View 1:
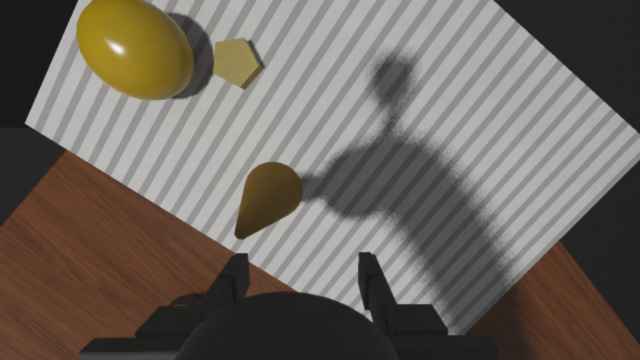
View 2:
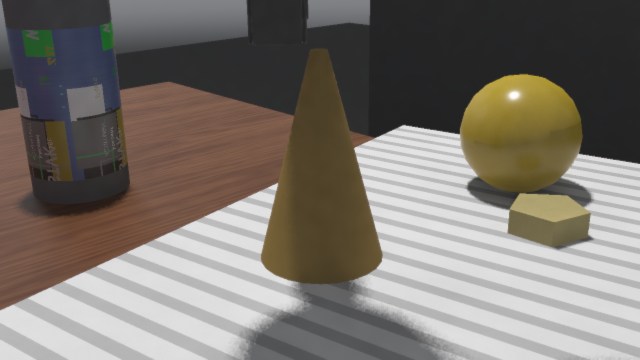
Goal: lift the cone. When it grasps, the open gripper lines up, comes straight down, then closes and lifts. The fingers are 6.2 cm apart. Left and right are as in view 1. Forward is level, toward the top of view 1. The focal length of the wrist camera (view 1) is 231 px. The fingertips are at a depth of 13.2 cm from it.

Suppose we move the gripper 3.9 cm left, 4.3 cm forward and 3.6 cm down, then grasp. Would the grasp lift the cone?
No

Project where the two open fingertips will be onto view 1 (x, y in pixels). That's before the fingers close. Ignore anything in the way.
(204, 181) and (295, 181)

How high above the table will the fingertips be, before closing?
8.4 cm

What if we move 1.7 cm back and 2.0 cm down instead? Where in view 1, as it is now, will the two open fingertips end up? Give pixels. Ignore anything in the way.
(260, 273) and (352, 272)
